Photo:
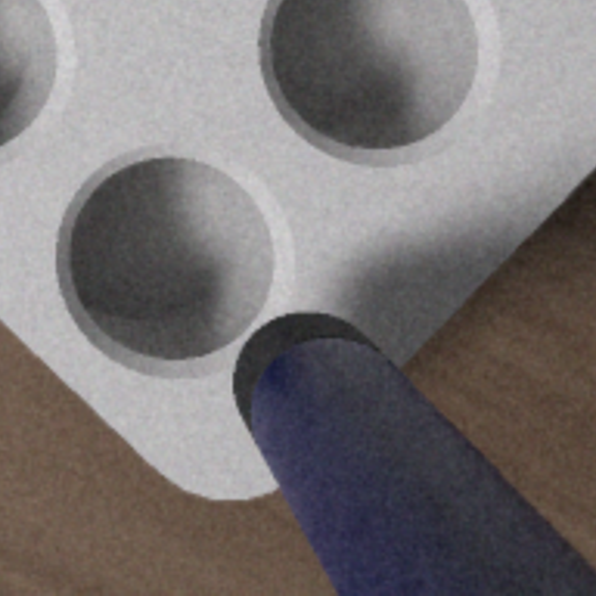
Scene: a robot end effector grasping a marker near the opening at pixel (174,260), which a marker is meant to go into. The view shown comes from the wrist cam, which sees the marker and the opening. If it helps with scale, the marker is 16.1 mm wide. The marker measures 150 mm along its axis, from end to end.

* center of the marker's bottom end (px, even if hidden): (309, 385)
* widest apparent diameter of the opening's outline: 209 px
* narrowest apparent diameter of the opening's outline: 201 px
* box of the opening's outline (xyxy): [72, 159, 278, 362]
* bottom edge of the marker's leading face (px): (310, 451)
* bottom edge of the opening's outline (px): (176, 363)
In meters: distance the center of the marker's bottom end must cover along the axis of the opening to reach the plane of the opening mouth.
Hard to tell when looking along the axis: about 0.0110 to 0.0360 m. A look from the side would settle it.
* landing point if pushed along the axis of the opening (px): (266, 349)
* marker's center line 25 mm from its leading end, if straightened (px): (382, 445)
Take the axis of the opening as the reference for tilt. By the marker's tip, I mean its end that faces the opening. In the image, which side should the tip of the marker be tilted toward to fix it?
Left
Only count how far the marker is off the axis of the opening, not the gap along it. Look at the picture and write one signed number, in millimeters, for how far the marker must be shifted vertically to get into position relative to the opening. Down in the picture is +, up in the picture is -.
-10.2 mm
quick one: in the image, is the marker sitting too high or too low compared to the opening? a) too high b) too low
b
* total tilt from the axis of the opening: 6°
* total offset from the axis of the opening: 0.0145 m
